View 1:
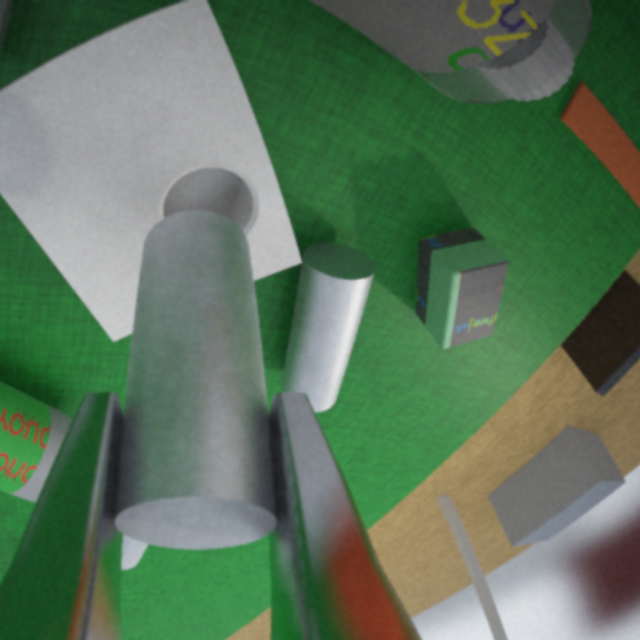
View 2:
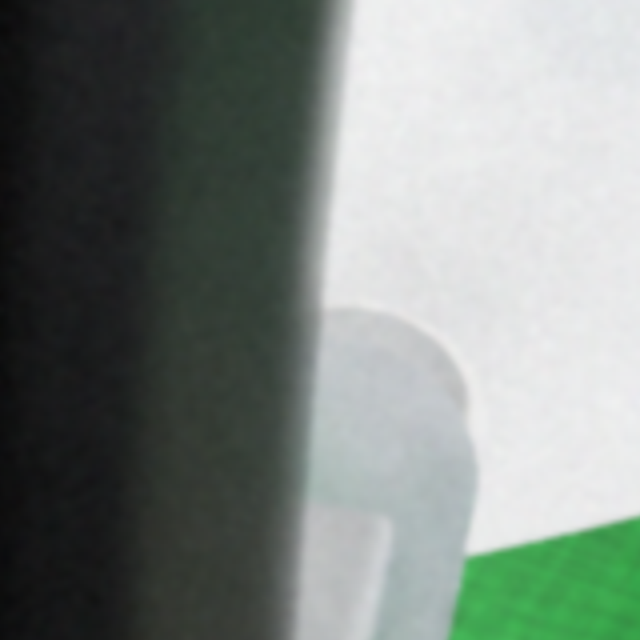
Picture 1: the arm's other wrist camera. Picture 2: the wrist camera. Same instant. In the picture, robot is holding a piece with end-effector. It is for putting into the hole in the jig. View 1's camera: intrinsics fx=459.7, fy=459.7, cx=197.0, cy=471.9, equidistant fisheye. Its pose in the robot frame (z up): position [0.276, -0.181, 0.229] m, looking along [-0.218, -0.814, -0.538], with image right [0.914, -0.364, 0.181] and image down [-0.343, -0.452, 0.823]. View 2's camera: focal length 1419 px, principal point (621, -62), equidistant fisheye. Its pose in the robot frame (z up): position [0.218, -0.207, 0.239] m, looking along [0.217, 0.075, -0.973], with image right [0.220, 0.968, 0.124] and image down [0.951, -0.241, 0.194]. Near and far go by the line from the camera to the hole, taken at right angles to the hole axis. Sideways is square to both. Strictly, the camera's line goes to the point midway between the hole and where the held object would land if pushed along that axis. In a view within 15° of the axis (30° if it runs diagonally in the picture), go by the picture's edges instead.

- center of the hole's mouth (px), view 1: (209, 210)
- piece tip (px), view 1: (196, 253)
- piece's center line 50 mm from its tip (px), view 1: (195, 492)
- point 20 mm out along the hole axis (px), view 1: (230, 251)
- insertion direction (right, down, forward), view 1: [-0.18, -0.82, 0.54]
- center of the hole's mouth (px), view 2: (351, 418)
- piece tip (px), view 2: (339, 471)
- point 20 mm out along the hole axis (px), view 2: (339, 550)
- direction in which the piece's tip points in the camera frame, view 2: [-0.02, 0.00, 1.00]
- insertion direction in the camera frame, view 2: [-0.12, -0.19, 0.97]
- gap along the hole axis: 18.9 mm
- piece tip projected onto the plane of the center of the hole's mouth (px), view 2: (351, 353)
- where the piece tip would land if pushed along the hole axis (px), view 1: (181, 214)
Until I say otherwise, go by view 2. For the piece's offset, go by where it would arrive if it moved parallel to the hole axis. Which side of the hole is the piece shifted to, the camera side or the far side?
The camera side, 6.6 mm.
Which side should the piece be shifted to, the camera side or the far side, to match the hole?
The far side, 6.6 mm.
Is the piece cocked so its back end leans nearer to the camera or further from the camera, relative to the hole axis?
nearer
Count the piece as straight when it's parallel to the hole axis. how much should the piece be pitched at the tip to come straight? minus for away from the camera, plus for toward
+10°
